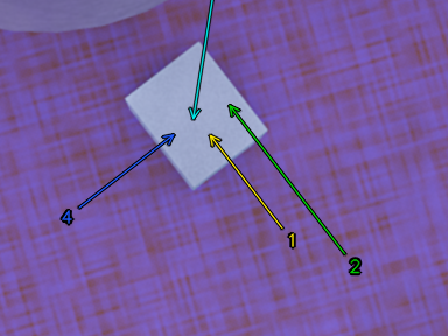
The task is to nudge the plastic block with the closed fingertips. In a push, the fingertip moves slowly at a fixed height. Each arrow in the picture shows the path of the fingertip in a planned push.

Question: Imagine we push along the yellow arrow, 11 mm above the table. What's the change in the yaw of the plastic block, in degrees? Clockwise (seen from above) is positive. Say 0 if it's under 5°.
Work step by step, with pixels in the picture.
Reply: The push goes from [282, 228] to [210, 135].
In the picture, it goes mostly up.
The center of mass is at [195, 119].
The push's line passes through the center of mass.
Pushing up, through the center of mass, slides it with almost no turn.
Answer: 0
